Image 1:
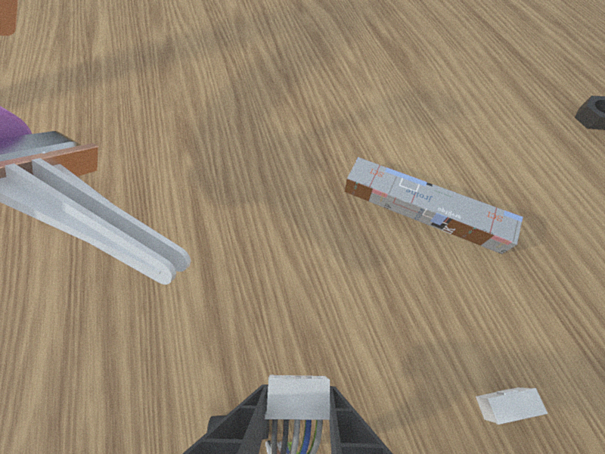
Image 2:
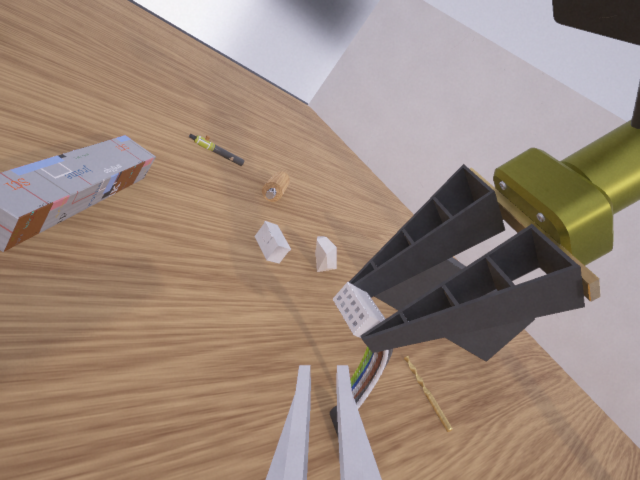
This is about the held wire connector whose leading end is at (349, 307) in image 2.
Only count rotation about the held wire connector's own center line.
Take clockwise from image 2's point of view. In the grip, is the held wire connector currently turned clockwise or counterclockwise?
counterclockwise
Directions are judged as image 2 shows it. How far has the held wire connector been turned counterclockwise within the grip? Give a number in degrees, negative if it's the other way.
7
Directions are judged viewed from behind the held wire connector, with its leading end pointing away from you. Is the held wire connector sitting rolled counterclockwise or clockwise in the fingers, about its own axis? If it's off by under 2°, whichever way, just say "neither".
clockwise
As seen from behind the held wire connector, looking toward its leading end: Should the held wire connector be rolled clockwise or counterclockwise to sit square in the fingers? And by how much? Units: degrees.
7° counterclockwise
